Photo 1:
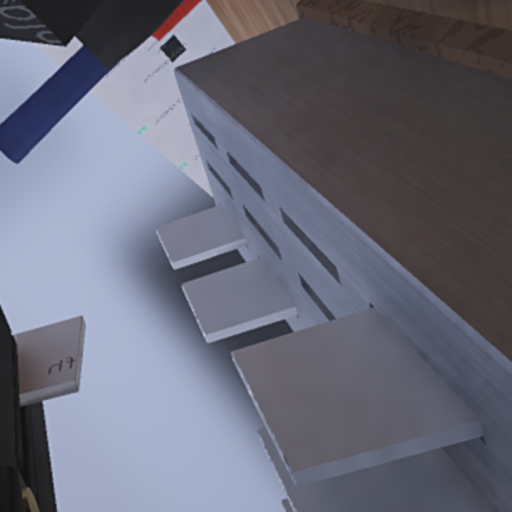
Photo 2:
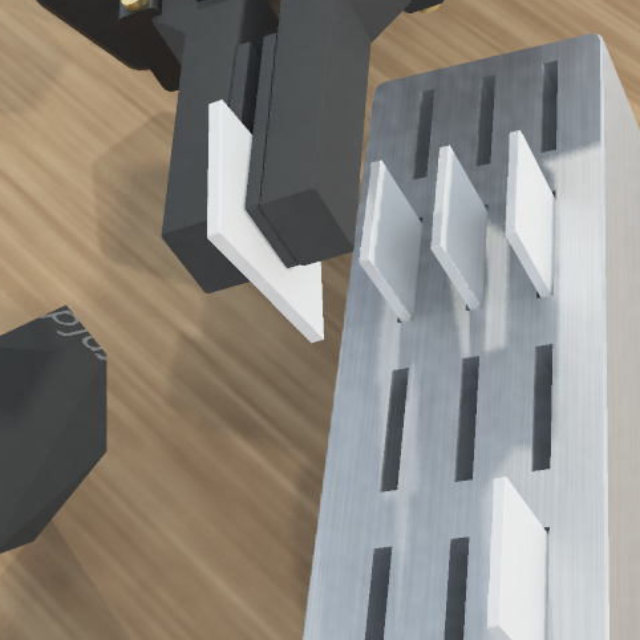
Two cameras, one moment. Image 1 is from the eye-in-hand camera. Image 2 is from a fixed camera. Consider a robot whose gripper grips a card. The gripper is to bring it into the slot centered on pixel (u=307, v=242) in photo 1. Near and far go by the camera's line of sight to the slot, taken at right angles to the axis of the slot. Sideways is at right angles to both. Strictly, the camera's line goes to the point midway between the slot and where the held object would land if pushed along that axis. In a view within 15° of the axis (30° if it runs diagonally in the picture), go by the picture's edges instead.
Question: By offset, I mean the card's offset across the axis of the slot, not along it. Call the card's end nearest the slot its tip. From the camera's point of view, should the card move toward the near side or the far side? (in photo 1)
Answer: Toward the far side.
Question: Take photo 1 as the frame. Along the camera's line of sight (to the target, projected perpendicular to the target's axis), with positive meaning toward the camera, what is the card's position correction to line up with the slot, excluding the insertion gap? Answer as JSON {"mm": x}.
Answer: {"mm": -1}
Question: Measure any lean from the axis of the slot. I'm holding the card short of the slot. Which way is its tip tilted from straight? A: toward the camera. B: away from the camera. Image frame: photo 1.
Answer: A
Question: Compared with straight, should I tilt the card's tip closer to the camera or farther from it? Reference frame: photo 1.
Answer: Farther from the camera.
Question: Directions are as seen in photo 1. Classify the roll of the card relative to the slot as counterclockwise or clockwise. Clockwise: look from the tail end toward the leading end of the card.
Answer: Counterclockwise
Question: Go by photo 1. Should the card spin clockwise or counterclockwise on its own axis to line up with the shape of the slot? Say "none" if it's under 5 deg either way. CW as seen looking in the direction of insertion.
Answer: Clockwise
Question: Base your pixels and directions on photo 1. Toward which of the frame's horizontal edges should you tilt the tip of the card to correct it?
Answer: Toward the top edge
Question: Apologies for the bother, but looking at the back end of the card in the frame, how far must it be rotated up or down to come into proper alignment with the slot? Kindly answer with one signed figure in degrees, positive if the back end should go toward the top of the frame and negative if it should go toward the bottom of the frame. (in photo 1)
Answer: -3°
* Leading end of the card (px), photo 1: (81, 350)
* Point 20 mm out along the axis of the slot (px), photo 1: (189, 281)
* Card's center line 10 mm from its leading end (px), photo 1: (27, 364)
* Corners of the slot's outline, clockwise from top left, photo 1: (279, 206), (336, 267), (341, 286), (283, 222)
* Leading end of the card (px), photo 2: (315, 277)
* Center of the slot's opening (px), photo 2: (394, 428)
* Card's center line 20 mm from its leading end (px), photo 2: (255, 210)
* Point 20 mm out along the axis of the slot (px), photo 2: (348, 370)
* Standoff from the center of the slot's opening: 41 mm
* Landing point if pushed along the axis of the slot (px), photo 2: (415, 406)
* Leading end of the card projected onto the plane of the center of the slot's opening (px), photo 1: (321, 271)
